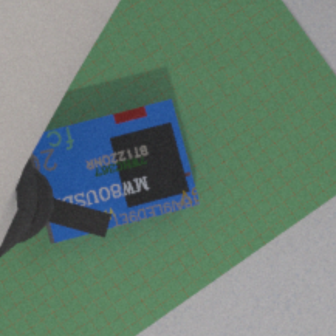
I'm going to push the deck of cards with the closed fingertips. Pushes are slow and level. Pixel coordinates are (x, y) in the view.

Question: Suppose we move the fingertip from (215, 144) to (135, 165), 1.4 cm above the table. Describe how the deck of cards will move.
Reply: It slides along with almost no turn.
